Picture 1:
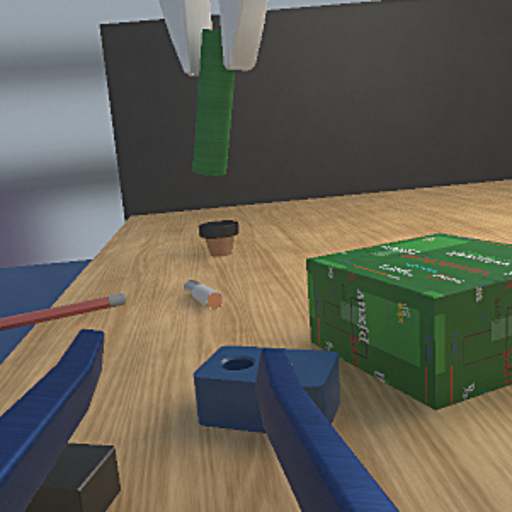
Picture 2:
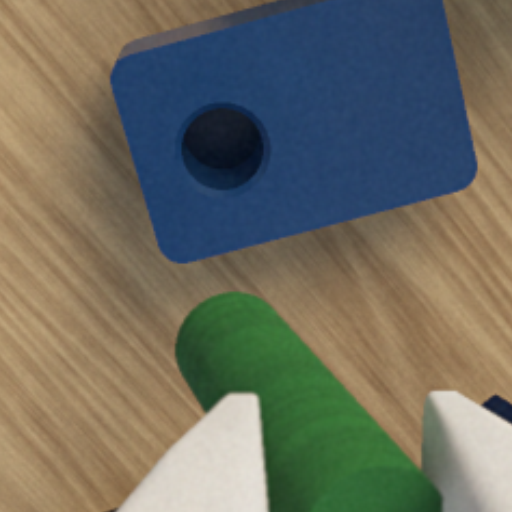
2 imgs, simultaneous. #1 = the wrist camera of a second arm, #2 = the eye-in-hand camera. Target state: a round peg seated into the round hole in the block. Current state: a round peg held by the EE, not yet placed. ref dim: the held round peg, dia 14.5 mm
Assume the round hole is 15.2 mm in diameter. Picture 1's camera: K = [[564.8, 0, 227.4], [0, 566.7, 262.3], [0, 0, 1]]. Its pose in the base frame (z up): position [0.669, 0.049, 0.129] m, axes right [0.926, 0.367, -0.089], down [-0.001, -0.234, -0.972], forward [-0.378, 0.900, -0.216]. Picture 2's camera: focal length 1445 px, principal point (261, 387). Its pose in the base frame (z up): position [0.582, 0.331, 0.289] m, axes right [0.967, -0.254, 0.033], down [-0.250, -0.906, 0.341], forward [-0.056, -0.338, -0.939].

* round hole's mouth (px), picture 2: (222, 150)
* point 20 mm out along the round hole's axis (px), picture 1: (233, 322)
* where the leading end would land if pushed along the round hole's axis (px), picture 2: (224, 192)
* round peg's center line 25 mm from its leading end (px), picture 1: (214, 112)
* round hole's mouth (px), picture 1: (237, 362)
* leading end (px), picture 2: (230, 346)
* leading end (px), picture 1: (209, 171)
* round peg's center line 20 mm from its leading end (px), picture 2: (272, 401)
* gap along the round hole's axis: 91.2 mm

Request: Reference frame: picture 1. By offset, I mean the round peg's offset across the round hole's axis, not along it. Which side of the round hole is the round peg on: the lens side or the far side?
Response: the lens side

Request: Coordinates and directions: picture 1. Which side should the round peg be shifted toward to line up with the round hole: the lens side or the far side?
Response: the far side

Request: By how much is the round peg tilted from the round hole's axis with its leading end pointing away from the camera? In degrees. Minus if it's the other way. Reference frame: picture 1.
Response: +8

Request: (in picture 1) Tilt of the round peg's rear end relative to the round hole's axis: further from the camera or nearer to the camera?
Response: nearer
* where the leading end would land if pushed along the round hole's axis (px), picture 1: (228, 368)
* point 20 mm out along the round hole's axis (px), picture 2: (223, 172)

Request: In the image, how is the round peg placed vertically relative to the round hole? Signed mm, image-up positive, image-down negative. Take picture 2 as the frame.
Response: -7.7 mm

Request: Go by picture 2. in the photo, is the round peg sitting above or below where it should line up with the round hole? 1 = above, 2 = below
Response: 2
